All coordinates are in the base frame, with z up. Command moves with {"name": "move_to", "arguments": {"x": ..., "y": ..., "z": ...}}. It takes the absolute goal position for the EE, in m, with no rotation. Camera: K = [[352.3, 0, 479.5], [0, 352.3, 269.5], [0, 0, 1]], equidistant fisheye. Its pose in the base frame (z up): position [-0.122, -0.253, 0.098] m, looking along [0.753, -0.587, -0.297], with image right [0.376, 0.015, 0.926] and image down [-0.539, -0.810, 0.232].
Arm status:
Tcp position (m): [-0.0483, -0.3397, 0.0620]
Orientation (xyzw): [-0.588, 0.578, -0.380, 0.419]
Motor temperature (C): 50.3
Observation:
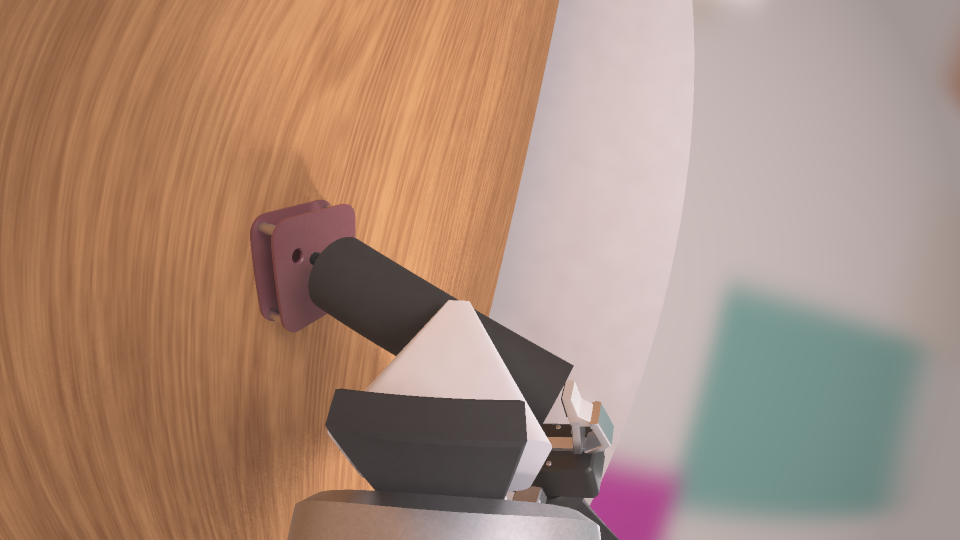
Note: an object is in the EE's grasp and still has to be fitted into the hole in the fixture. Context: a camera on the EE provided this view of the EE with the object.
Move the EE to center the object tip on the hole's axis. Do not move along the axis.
{"name": "move_to", "arguments": {"x": -0.0484, "y": -0.3418, "z": 0.0620}}
